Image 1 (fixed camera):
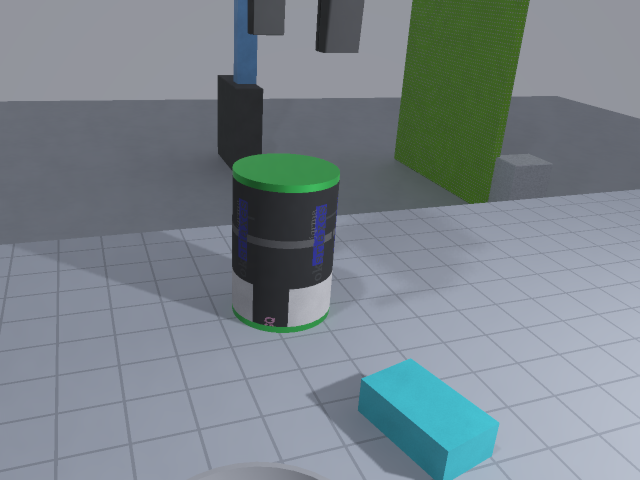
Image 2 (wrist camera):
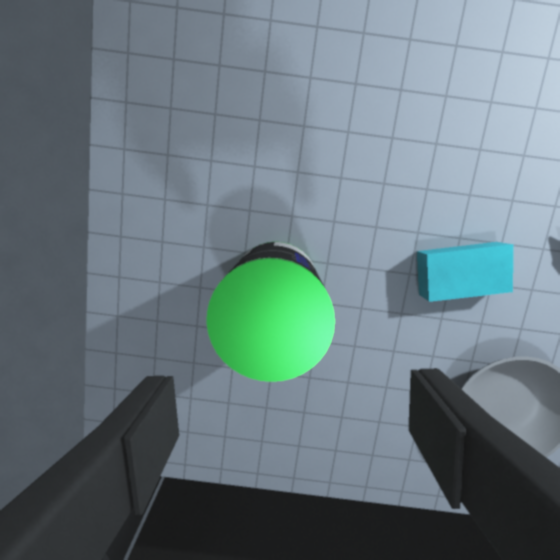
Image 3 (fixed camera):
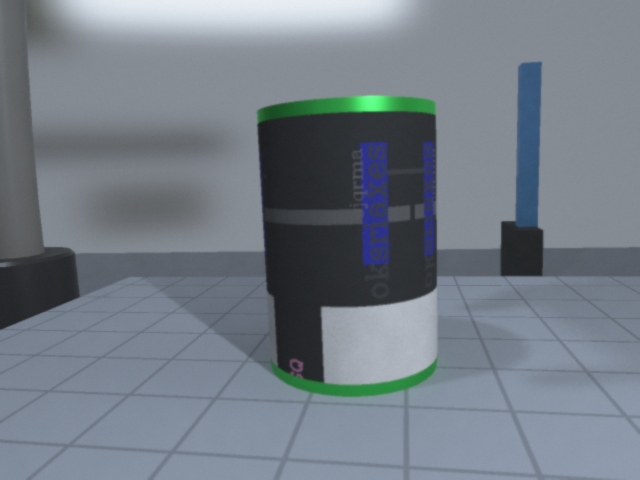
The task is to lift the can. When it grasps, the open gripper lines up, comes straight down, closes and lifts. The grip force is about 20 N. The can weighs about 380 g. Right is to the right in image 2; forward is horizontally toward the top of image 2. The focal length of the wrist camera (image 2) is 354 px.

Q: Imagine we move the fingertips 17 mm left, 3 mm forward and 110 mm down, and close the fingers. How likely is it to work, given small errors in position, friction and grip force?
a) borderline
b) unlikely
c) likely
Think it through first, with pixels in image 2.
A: Open fingertips: (201, 308) and (324, 304)
Their height above the table: 84 mm
Way in: a finger hits the can at (332, 305).
Answer: b

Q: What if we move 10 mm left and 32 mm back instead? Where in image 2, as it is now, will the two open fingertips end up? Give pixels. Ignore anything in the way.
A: (154, 486) and (374, 481)

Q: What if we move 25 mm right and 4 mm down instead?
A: (249, 399) and (474, 394)

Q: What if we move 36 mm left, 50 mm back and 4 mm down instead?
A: (95, 516) and (300, 512)

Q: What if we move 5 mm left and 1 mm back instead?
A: (161, 408) and (392, 402)

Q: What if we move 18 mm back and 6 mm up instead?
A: (174, 464) and (411, 459)

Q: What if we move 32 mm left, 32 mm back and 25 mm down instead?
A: (125, 440) and (308, 435)

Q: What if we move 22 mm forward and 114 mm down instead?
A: (227, 279) and (350, 275)
